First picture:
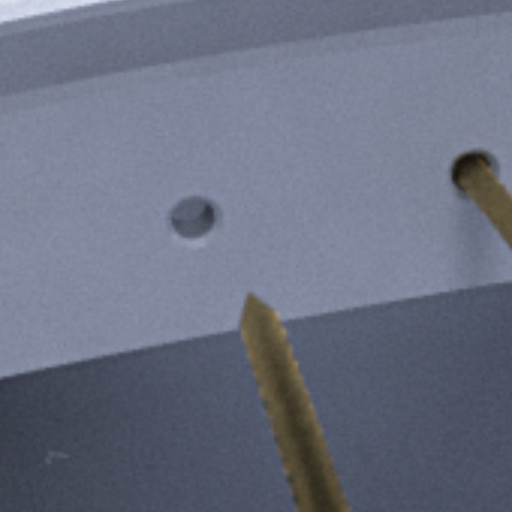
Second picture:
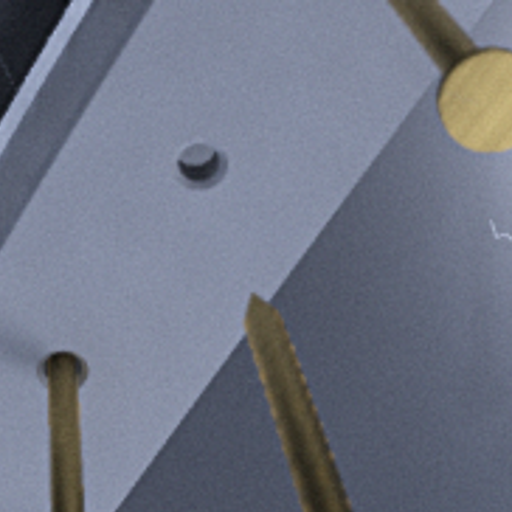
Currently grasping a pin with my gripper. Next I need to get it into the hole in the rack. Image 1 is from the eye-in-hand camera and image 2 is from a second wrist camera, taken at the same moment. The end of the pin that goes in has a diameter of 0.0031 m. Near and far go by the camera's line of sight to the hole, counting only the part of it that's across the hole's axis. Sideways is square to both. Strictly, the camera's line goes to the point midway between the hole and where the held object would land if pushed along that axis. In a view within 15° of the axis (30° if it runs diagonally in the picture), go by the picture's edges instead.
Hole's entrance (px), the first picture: (194, 222)
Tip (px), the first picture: (249, 294)
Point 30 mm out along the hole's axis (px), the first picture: (266, 396)
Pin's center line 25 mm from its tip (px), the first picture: (313, 479)
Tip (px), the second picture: (253, 295)
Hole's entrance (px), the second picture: (199, 165)
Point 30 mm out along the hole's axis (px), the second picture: (239, 324)
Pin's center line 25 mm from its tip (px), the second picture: (312, 466)
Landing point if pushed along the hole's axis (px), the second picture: (224, 190)
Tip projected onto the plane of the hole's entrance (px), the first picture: (201, 186)
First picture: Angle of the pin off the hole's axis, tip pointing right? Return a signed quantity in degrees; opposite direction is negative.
2
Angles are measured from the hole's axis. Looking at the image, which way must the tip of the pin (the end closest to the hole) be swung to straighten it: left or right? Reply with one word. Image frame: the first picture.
left
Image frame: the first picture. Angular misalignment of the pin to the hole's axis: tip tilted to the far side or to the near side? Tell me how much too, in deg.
Far side, 1°
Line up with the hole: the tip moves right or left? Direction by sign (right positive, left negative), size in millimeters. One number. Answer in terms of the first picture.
-1.8
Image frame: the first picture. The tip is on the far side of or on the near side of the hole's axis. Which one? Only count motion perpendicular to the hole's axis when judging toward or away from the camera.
Near side
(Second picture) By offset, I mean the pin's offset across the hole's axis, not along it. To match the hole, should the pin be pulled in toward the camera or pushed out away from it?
Pulled in
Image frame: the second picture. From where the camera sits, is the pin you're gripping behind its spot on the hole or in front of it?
Behind
